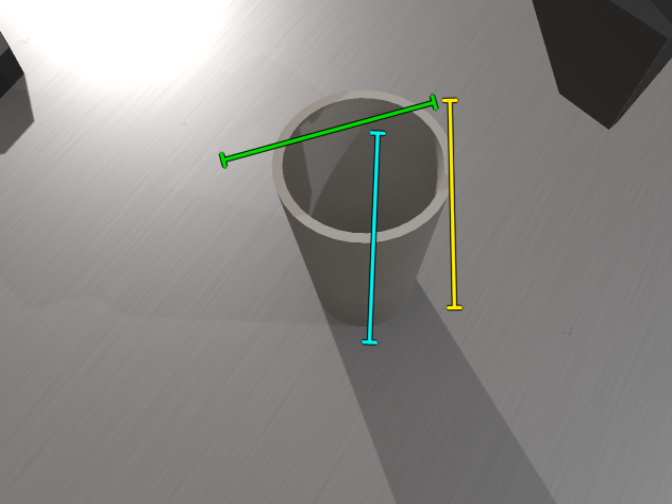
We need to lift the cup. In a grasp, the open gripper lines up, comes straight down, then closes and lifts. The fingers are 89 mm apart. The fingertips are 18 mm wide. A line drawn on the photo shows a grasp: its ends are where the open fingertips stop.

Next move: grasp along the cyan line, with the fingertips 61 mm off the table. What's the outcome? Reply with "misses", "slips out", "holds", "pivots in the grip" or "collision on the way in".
holds
